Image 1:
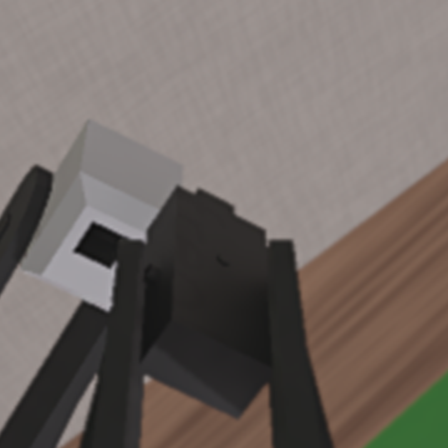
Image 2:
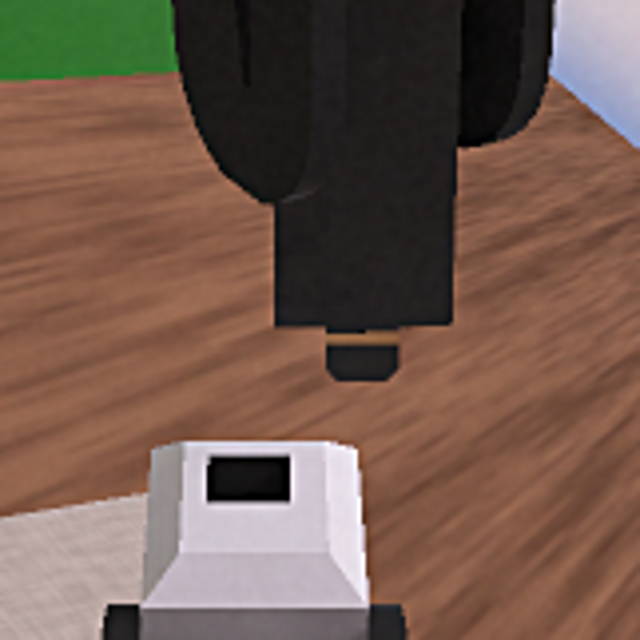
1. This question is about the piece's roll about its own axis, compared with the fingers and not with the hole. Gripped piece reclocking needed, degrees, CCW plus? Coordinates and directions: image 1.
+31°
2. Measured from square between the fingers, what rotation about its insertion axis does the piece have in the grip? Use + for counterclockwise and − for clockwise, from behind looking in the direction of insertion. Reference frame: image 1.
-31°
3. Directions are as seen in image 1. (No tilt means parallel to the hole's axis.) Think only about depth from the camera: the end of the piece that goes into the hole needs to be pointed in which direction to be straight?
Toward the camera
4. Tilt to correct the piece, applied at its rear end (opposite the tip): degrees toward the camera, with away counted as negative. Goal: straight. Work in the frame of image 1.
-2°
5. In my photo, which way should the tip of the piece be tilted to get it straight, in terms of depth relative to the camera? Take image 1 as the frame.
Toward the camera
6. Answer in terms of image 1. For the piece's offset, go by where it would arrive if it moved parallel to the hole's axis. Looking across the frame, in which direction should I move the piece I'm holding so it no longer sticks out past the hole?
To the left.
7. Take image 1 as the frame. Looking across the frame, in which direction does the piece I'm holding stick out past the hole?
To the right.
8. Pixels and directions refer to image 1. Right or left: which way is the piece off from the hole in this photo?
It's off to the right.
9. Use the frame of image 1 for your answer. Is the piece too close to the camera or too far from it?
Too close
